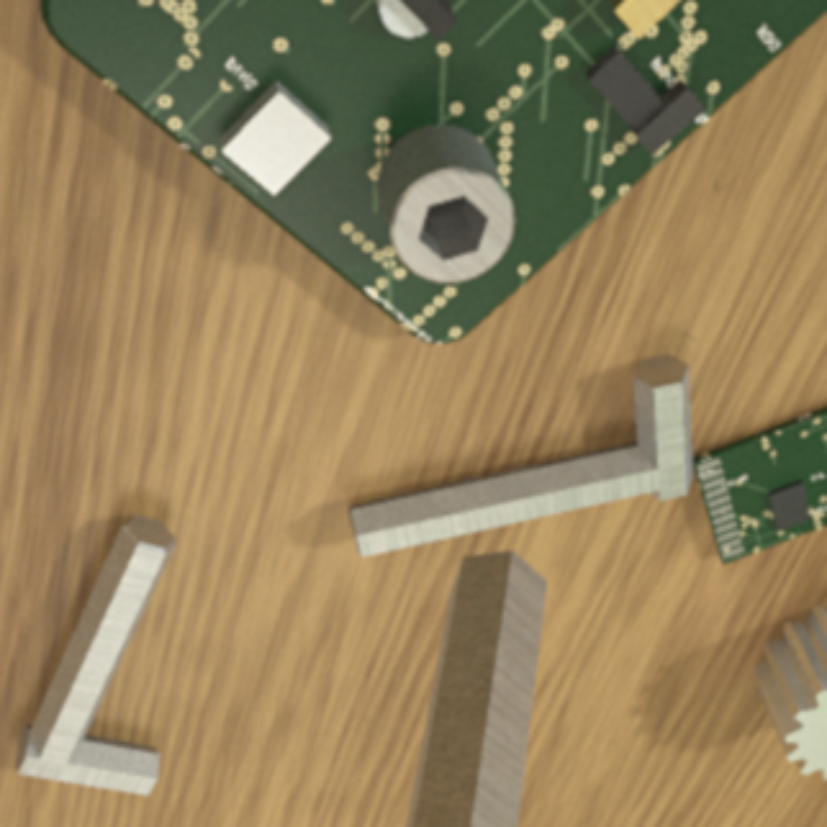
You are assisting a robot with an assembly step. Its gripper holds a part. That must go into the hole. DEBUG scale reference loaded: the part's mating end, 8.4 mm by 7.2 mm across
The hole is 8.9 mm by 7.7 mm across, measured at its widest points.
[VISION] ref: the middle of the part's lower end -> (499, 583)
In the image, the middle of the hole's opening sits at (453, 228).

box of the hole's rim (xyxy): [419, 196, 487, 259]
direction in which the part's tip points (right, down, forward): [0.07, -0.69, 0.72]
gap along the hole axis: 73.1 mm
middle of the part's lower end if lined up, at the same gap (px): (606, 651)
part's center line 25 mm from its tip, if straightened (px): (569, 811)
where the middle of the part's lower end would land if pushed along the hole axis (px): (367, 157)
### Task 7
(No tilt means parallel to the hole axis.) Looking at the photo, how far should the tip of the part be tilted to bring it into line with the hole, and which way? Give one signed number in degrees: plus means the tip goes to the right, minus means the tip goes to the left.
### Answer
-16°
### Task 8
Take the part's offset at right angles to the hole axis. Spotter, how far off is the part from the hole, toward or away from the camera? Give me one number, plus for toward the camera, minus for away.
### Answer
+12.2 mm
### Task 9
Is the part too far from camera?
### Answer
No
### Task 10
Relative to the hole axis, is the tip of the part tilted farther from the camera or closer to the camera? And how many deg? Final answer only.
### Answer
farther, 8°
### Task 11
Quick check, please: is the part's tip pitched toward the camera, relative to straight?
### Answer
No
